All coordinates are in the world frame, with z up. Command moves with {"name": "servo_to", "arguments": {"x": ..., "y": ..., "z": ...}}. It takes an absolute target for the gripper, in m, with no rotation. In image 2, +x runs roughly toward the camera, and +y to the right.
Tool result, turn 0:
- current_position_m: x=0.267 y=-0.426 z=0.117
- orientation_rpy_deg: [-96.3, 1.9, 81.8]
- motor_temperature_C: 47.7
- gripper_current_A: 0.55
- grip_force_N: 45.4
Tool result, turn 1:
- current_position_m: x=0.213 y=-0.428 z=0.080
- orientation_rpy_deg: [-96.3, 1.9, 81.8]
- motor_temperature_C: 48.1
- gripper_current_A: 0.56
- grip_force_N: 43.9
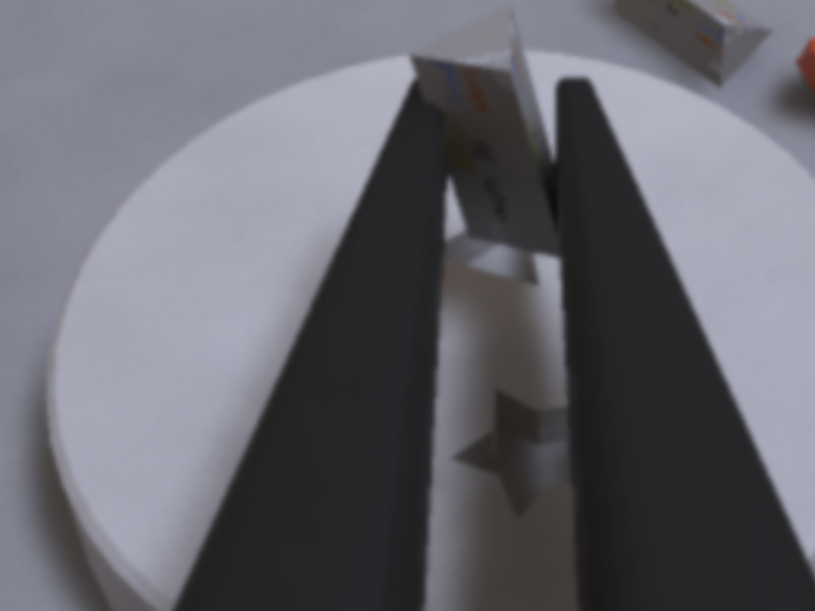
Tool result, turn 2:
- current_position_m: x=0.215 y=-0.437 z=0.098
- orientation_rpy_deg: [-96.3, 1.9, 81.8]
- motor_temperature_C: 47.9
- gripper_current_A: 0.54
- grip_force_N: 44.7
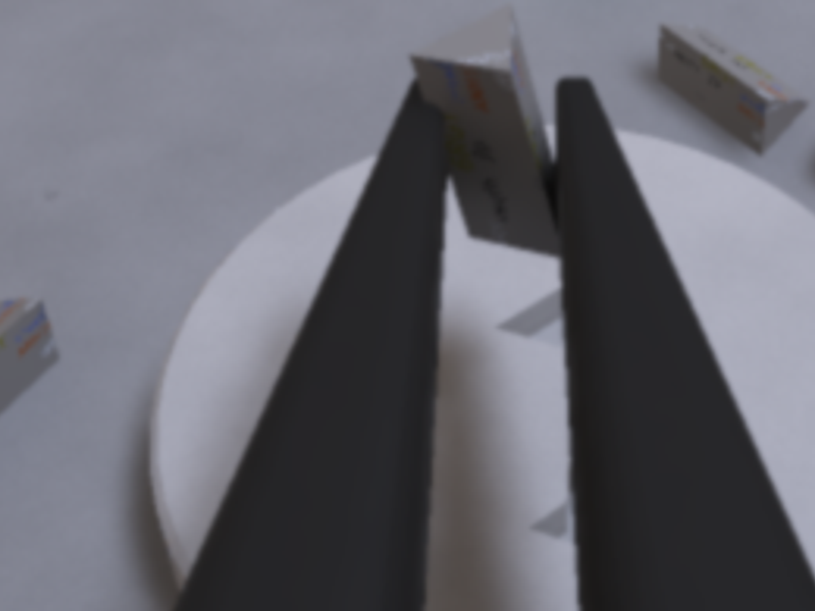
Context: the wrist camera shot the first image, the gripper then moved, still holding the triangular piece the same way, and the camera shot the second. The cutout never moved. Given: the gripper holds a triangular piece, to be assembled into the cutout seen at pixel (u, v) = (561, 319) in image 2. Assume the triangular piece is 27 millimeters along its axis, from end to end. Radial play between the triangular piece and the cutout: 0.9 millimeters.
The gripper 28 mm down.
{"name": "servo_to", "arguments": {"x": 0.215, "y": -0.437, "z": 0.070}}
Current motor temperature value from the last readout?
47.9 C
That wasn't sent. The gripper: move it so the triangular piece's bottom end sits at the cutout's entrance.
{"name": "servo_to", "arguments": {"x": 0.201, "y": -0.431, "z": 0.066}}
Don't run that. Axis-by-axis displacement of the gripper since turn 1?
x=0.002 y=-0.009 z=0.018
